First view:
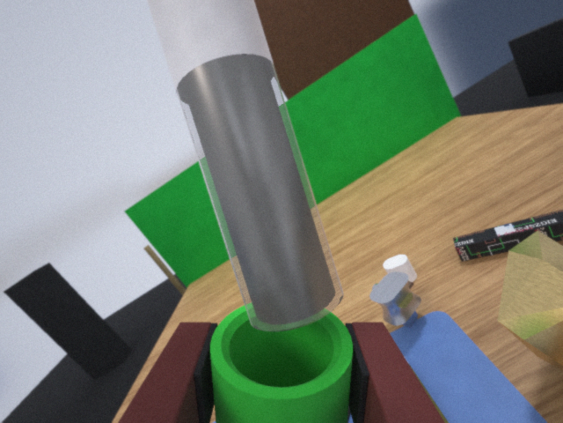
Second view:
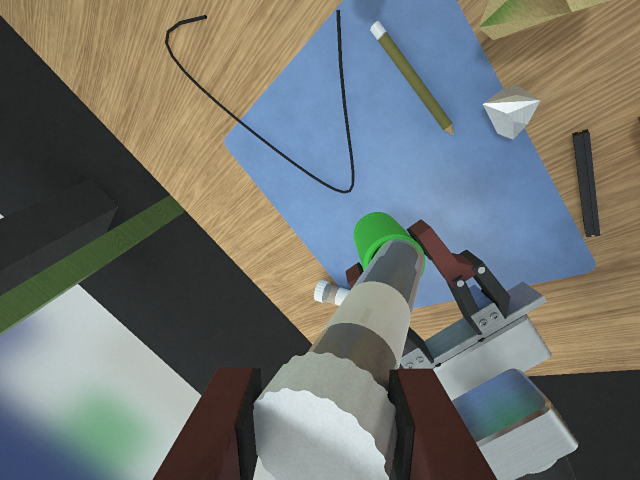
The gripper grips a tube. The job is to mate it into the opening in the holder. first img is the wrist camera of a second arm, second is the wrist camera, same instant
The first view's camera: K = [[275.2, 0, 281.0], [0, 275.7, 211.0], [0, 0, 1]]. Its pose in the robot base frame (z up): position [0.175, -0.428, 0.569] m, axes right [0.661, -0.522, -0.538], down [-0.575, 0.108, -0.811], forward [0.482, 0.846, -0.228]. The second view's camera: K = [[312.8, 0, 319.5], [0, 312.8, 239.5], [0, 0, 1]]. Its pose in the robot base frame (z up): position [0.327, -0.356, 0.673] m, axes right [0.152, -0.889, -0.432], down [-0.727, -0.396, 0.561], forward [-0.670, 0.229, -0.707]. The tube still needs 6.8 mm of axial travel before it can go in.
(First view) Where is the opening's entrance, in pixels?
(281, 336)

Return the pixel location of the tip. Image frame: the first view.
(297, 307)

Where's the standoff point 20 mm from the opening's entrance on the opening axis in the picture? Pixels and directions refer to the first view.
(281, 270)

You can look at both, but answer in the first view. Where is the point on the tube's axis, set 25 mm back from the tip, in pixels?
(271, 224)

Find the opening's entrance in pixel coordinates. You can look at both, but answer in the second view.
(394, 264)

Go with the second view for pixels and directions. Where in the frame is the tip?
(399, 259)

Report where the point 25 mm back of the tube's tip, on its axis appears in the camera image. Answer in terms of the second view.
(392, 275)

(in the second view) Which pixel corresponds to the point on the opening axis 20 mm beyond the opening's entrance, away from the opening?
(401, 276)

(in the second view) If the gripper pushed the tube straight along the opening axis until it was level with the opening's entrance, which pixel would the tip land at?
(397, 256)

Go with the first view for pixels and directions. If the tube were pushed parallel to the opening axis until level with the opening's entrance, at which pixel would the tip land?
(296, 328)

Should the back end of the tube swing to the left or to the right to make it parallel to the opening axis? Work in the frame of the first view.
Right

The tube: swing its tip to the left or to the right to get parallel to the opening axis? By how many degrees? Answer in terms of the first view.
17.7 deg left

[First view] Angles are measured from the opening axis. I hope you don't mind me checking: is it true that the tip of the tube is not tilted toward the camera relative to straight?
No

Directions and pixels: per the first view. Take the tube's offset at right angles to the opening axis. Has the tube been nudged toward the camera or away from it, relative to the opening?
Away from it

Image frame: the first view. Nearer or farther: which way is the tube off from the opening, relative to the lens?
Farther

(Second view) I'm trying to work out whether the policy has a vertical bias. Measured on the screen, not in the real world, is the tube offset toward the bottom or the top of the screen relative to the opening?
Top

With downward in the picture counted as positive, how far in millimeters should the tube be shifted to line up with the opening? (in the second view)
+5 mm
